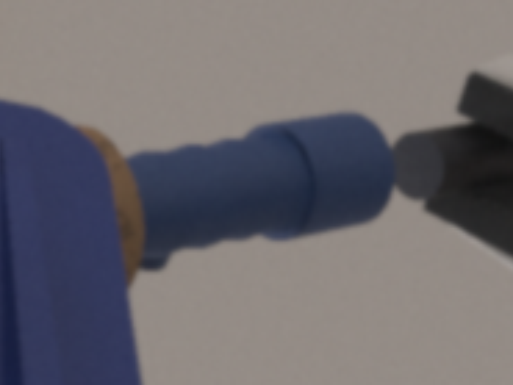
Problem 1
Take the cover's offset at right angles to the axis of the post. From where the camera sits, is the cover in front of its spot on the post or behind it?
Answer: behind

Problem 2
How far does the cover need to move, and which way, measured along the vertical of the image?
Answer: 1.4 mm toward the bottom

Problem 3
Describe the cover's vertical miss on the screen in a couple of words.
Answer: Too far up
